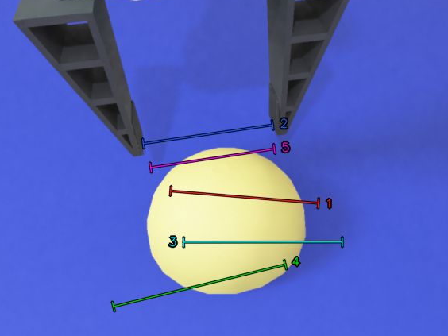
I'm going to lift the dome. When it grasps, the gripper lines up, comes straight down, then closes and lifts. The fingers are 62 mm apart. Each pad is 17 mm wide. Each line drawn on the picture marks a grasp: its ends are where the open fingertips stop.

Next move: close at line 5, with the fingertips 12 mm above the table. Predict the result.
It slips out as the fingers close.
